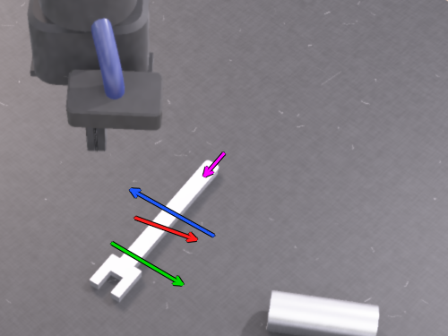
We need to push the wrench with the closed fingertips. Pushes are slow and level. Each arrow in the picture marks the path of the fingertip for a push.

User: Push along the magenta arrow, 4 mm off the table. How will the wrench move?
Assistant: It slides along with almost no turn.
